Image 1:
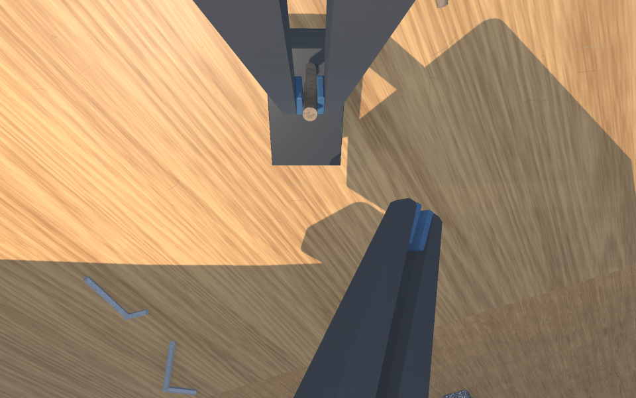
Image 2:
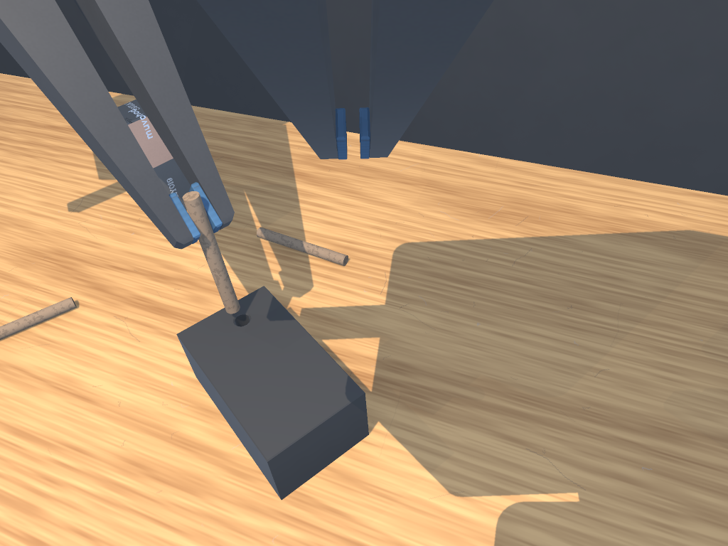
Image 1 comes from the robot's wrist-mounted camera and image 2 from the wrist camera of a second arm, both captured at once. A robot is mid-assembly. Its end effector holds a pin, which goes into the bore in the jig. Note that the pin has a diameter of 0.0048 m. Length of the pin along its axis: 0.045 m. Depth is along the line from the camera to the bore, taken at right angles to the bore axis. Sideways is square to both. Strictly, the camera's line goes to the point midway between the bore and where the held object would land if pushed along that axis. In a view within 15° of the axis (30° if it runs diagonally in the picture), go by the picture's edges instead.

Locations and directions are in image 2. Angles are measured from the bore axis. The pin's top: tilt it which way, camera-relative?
Toward the camera.

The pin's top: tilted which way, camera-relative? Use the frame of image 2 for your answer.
Away from the camera.

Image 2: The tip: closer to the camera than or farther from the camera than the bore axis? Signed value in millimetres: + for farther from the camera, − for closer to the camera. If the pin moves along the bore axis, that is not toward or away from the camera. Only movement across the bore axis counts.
2

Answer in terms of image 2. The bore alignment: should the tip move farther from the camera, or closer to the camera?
closer

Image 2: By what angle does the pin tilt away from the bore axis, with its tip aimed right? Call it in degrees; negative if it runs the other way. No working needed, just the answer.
1.7

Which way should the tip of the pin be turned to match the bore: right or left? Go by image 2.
Left
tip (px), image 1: [310, 68]
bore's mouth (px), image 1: [312, 69]
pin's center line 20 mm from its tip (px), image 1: [310, 86]
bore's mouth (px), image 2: [242, 319]
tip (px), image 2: [233, 308]
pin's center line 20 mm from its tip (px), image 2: [216, 263]
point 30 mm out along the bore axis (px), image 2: [221, 254]
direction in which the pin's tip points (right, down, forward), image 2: [0.10, 0.74, 0.67]
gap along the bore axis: 4 mm
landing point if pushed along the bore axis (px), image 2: [235, 317]
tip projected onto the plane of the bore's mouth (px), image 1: [310, 64]

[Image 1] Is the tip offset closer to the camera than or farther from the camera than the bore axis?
closer
